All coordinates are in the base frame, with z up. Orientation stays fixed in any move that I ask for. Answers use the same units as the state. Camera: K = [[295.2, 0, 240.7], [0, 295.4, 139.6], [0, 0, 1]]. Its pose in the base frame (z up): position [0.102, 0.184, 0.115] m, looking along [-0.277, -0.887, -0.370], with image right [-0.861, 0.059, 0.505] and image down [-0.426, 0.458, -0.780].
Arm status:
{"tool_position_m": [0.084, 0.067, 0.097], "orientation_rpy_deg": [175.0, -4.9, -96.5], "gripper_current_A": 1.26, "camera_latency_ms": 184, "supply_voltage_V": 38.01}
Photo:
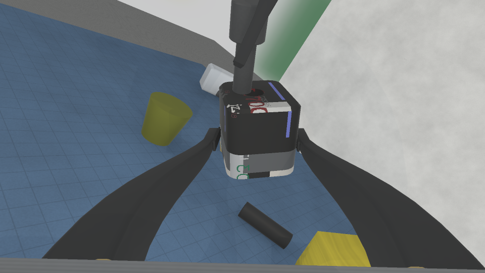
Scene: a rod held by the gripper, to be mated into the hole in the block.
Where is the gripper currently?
[0.084, 0.067, 0.097]
